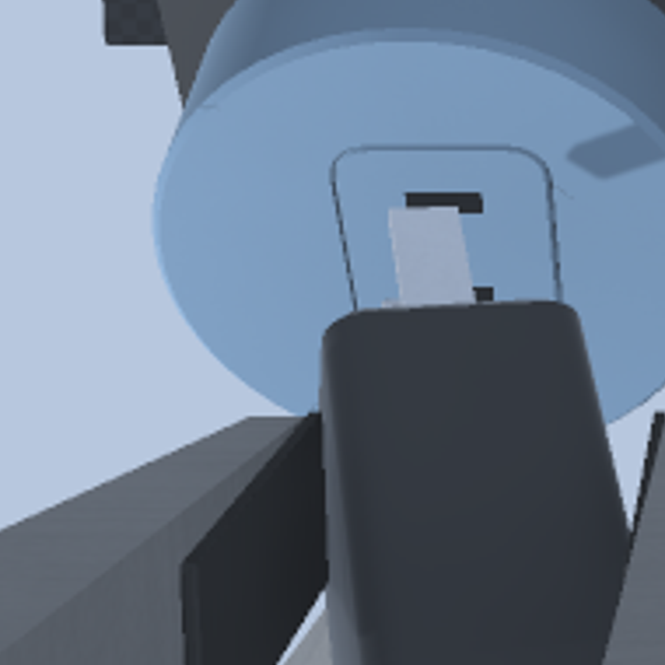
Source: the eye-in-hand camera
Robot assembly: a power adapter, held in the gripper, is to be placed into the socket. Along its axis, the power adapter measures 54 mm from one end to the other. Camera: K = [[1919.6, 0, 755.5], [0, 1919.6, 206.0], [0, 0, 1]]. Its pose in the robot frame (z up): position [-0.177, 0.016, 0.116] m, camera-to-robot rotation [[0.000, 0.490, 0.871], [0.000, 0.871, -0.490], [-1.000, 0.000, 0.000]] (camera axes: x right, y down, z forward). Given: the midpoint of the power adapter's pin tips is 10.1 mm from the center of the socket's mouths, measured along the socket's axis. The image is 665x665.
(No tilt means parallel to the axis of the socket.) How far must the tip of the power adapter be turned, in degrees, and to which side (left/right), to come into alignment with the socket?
15 degrees, right

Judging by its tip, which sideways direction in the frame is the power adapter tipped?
Left

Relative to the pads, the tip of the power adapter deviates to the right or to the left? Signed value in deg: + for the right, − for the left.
-14

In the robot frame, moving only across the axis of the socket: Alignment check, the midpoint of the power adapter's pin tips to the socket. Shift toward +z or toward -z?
-z

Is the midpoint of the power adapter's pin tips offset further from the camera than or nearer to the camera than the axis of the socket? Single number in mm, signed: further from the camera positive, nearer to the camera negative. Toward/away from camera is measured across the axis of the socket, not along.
-7.5

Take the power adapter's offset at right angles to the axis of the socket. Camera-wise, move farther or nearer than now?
Farther

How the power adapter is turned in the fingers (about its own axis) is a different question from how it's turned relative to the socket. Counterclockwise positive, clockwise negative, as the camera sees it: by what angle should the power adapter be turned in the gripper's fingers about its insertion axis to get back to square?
11°

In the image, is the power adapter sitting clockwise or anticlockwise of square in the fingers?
clockwise

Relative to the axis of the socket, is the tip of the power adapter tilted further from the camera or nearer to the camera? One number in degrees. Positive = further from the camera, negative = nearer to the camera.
-4

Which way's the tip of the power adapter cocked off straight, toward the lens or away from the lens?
Toward

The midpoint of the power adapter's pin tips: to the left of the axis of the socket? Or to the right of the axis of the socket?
Left

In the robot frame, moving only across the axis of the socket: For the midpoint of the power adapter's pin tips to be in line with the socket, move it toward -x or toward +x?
+x

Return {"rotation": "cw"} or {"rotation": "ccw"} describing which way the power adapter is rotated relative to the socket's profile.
{"rotation": "cw"}

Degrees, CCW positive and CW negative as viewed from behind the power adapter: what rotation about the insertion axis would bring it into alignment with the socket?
10°

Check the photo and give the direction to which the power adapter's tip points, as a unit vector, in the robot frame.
[0.22, -0.95, 0.24]

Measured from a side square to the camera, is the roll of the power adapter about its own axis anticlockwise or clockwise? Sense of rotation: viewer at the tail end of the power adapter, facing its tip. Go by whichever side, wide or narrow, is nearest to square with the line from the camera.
Clockwise

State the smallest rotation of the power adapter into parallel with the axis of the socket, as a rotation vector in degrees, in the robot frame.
[13, 5, 8]
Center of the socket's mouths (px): (450, 251)
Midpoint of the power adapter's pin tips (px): (418, 256)
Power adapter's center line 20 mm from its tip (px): (445, 422)
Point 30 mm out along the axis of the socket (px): (409, 469)
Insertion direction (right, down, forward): [0.00, -0.64, 0.77]
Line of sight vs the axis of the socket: 42°
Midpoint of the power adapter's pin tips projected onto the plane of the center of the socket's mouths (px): (431, 189)
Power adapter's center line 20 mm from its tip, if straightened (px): (386, 407)
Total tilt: 16°
